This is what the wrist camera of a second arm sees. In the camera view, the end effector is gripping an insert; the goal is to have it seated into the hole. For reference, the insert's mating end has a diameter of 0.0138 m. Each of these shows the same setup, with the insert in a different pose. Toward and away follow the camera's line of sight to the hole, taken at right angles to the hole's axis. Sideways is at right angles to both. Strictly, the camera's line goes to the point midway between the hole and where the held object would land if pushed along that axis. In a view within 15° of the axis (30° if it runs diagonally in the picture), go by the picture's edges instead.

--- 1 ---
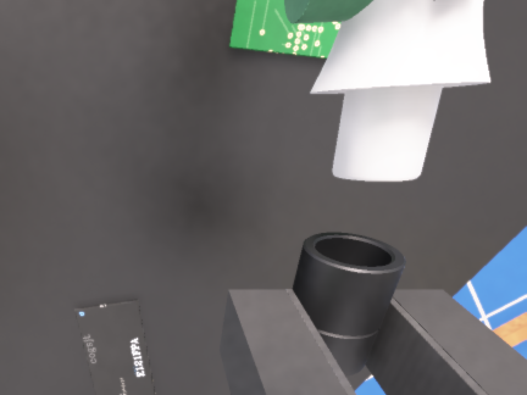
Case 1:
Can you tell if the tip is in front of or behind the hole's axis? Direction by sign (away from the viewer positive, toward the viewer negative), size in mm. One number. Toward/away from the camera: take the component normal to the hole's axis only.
-2
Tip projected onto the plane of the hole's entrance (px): (349, 253)

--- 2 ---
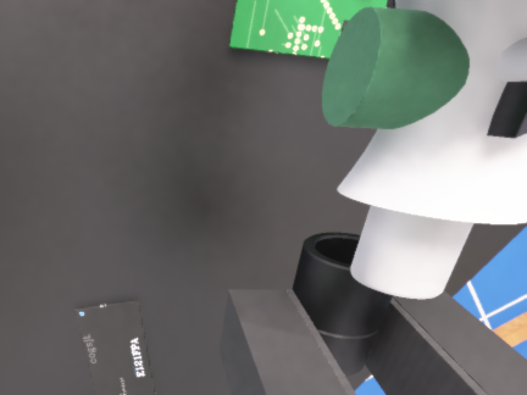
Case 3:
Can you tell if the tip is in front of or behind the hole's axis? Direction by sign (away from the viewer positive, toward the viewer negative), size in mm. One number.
-12
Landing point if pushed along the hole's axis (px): (391, 285)

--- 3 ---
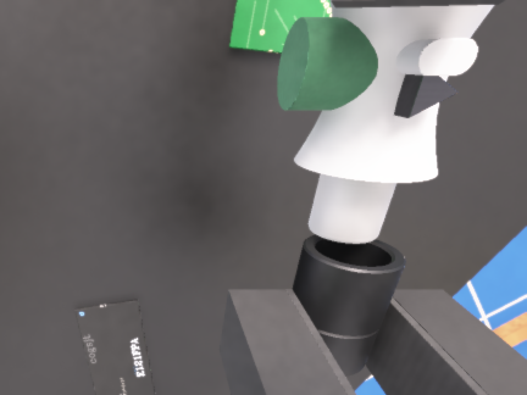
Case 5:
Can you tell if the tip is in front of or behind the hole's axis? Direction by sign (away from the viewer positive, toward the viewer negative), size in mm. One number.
+5
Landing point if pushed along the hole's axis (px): (339, 238)

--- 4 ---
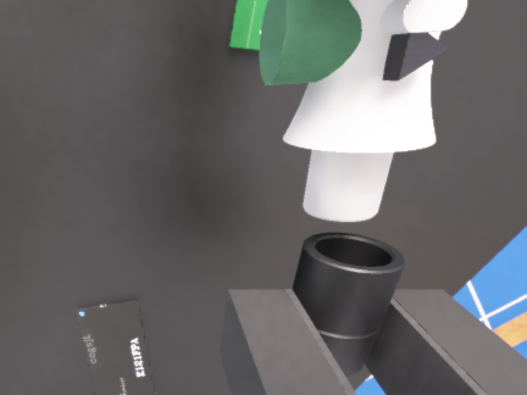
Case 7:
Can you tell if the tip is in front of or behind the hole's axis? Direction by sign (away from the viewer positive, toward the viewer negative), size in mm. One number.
+2
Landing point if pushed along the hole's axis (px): (329, 241)

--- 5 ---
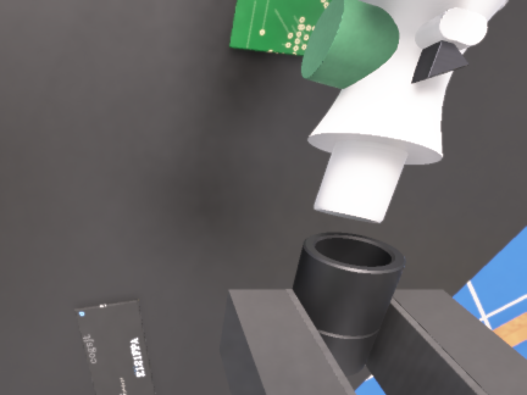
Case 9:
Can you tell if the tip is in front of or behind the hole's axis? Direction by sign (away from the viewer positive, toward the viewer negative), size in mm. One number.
+8
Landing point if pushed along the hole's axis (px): (340, 234)

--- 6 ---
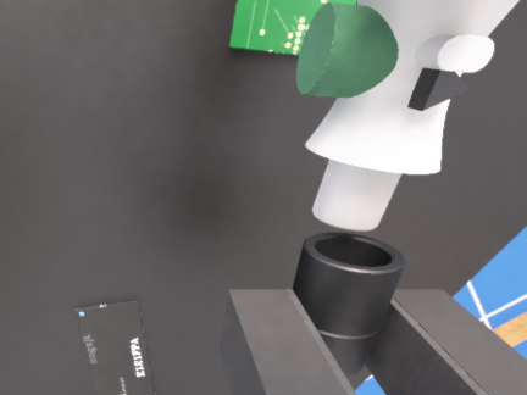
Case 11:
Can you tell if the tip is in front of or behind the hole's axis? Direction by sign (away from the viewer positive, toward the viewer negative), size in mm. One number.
+10
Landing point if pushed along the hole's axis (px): (340, 230)
